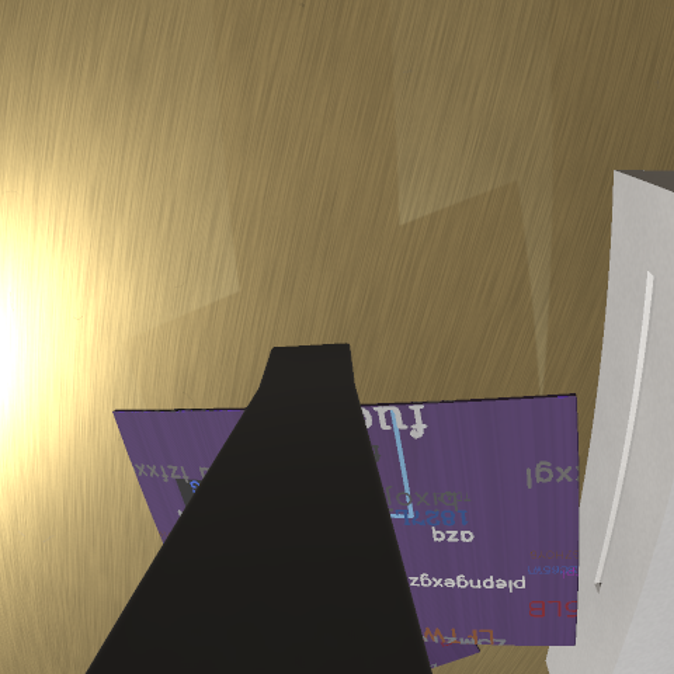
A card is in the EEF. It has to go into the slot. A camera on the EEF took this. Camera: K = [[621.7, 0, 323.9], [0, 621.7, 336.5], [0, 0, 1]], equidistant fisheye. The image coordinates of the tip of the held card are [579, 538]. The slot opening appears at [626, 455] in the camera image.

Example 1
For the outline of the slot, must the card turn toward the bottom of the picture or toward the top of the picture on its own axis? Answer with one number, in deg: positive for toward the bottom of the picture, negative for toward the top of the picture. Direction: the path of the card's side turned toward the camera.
3

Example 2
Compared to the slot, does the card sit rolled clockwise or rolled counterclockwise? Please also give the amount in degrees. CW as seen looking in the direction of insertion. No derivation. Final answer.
3 deg counterclockwise

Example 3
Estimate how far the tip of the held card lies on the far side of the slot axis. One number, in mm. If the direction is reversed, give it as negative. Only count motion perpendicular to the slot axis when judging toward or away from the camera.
15

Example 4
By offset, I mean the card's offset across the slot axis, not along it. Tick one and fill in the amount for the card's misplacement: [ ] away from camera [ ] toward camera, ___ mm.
Away from camera, 15 mm
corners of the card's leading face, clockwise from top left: [576, 401], [577, 404], [576, 638], [575, 641]
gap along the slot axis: 4 mm
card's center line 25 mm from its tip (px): [435, 539]

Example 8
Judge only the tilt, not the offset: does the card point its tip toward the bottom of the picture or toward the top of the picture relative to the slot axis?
down

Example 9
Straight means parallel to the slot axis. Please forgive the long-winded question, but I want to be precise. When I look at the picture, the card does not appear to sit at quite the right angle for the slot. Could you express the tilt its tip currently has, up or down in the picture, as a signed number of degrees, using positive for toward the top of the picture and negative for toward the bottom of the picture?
-5°

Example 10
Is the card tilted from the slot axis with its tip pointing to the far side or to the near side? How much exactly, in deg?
19 deg to the near side

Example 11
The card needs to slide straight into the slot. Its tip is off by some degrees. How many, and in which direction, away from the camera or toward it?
19 degrees, toward the camera.
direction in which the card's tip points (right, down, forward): [0.92, -0.07, -0.39]

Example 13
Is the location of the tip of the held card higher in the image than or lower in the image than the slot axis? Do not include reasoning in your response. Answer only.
lower

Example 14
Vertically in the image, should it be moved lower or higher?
Higher
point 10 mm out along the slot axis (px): [564, 463]

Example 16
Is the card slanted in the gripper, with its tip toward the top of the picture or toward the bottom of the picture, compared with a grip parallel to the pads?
up
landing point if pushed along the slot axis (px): [599, 535]
